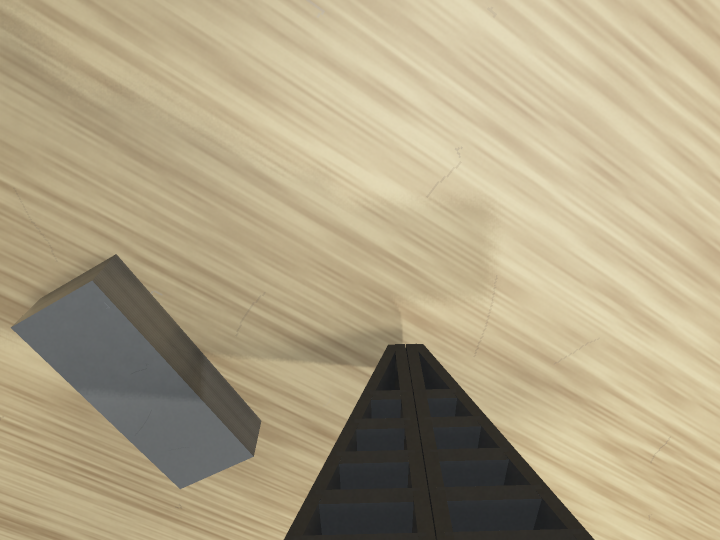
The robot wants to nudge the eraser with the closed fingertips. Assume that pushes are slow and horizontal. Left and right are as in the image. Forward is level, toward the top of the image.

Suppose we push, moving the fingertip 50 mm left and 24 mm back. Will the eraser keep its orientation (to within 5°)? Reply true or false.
false

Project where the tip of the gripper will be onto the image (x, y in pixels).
[202, 444]

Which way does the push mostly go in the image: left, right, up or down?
left

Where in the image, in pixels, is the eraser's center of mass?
[150, 379]
